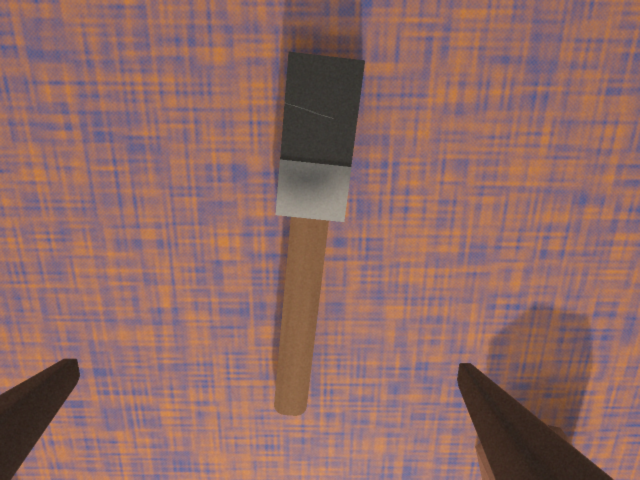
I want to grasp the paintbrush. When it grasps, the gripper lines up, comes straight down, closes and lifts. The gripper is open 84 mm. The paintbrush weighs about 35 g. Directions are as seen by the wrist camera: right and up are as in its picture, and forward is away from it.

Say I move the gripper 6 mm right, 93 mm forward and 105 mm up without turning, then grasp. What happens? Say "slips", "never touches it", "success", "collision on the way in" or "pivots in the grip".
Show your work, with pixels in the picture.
Open fingertips: [211, 62] and [405, 65]
Their height above the table: 7 mm
Way in: clear.
The fingers overlap it by 5 mm from their tips.
Width at the pads: 32 mm
Once gripped, the pads press on it head-on.
Weight: about 35 g
Center of mass: [308, 232], 77 mm horizontally from the middle of where it's gripped
The pads can hold that.
Answer: success

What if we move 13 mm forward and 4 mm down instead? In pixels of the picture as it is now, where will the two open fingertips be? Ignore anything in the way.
[107, 370] and [441, 374]

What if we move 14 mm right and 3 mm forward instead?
[148, 364] and [517, 368]

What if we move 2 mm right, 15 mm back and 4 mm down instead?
[45, 412] and [490, 416]

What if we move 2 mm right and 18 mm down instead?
[90, 450] and [469, 454]

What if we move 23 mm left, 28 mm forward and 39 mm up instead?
[51, 203] and [346, 207]

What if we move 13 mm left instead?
[19, 367] and [398, 371]

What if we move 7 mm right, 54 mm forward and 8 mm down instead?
[186, 344] and [431, 347]
